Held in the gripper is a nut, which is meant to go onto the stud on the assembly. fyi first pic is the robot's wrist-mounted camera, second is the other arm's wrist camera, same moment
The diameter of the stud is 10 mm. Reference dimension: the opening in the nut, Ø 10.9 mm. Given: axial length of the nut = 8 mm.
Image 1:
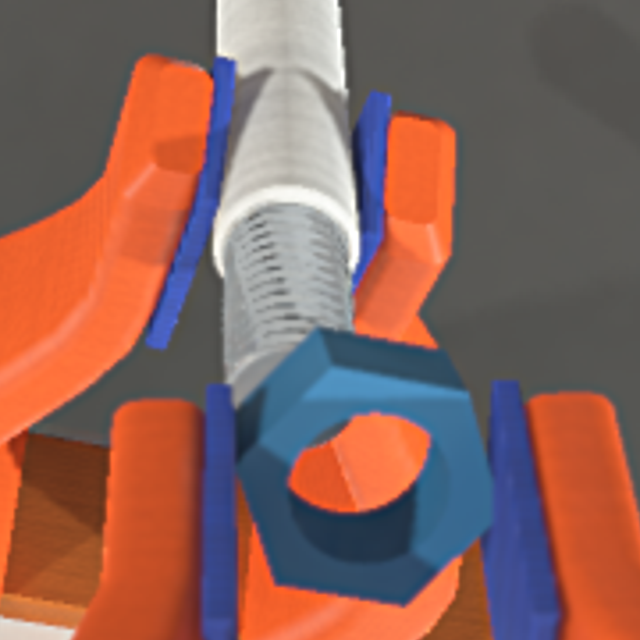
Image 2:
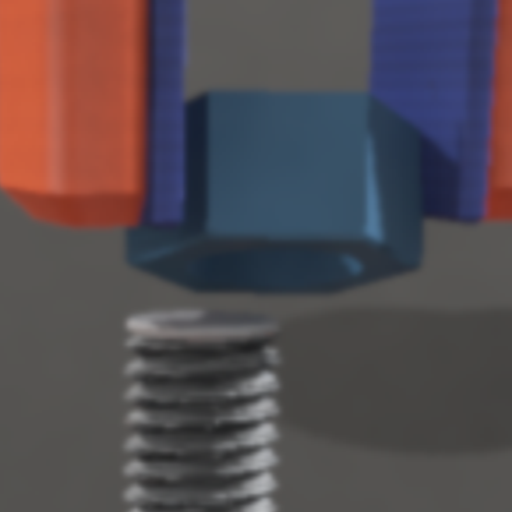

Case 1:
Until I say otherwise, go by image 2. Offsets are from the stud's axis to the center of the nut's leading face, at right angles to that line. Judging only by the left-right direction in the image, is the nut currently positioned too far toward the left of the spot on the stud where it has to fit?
No
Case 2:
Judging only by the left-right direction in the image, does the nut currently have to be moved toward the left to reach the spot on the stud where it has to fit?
Yes
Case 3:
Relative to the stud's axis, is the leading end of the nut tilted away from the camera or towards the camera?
towards
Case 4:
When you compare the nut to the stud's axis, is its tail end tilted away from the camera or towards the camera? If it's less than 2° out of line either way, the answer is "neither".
away
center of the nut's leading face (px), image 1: [352, 441]
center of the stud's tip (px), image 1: [291, 401]
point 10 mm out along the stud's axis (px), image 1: [295, 493]
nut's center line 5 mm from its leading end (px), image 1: [362, 469]
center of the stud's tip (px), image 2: [203, 318]
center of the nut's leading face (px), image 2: [274, 268]
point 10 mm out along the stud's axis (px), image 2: [205, 152]
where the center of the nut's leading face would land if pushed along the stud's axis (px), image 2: [272, 318]
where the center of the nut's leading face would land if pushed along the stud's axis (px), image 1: [350, 414]
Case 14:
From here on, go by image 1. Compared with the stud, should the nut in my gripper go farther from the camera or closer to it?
It should go closer to the camera.
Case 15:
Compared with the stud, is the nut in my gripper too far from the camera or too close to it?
It's too far from the camera.
